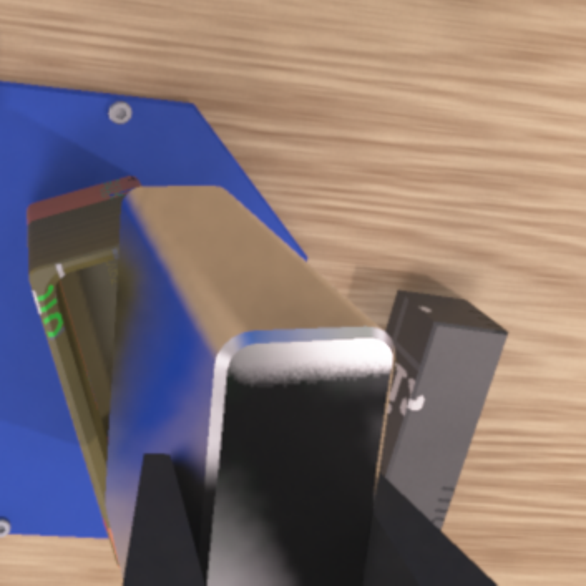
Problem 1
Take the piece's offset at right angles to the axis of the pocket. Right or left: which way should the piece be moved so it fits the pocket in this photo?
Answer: left

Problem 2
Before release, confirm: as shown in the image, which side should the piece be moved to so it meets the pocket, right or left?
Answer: Left

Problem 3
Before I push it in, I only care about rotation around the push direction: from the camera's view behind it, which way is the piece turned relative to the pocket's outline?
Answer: Clockwise

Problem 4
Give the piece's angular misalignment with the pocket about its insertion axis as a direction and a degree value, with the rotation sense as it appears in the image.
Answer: clockwise 17 deg

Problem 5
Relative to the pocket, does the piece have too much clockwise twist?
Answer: Yes.

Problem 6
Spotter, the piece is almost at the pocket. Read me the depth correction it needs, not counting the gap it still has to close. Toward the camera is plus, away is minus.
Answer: -16.6 mm

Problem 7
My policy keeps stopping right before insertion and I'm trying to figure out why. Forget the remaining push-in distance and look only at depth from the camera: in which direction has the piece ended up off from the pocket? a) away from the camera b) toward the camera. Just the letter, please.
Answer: b

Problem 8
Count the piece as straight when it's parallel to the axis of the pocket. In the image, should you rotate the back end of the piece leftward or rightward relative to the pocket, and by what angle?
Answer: Leftward, 3°

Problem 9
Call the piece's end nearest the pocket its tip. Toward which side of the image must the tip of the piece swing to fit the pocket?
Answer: Right

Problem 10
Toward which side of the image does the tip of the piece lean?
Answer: Left
